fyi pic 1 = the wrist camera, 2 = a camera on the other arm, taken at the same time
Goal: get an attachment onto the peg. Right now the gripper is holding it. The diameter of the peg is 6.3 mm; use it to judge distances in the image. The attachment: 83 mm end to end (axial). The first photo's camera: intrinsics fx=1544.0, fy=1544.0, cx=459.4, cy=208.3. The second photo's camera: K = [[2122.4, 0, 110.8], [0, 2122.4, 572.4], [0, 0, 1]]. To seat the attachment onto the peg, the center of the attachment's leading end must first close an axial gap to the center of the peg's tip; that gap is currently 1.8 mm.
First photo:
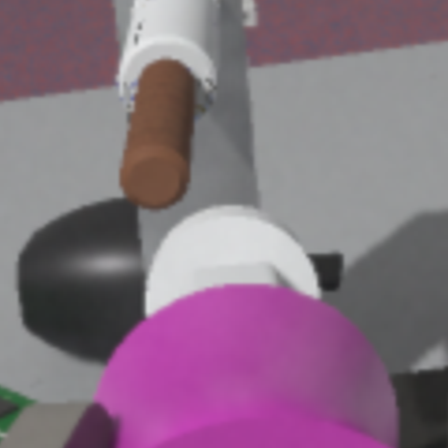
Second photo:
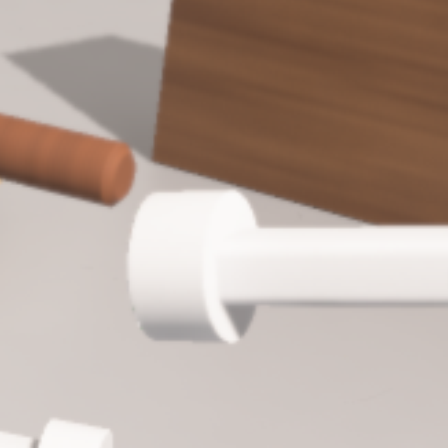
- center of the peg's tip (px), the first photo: (154, 181)
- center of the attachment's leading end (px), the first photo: (231, 285)
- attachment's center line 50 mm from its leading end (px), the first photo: (245, 424)
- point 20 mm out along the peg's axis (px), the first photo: (142, 266)
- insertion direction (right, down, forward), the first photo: [-0.14, -0.35, 0.93]
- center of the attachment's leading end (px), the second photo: (156, 267)
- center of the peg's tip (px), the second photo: (124, 177)
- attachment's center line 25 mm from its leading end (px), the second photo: (394, 266)
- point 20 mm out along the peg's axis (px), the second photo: (315, 224)
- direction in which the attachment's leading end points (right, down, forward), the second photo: [-0.90, -0.06, 0.43]
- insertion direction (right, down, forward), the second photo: [-0.88, -0.29, 0.37]
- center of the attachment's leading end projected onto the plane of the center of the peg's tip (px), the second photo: (140, 262)
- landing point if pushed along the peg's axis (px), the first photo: (231, 277)
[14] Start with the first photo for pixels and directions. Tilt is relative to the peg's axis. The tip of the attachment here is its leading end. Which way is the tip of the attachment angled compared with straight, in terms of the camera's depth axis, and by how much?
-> Away from the camera, 14°
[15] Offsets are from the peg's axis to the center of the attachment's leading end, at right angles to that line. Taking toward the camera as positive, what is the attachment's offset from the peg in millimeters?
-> -9 mm
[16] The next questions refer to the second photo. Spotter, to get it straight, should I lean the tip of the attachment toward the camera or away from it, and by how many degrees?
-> Toward the camera, 2°
